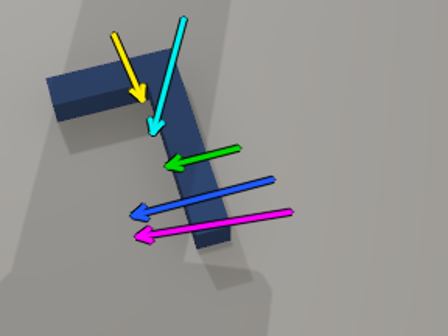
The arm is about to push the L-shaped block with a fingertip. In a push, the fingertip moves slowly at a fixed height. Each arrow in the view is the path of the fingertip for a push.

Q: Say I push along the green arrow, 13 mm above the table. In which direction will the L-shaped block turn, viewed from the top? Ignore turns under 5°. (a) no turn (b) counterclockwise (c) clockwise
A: c
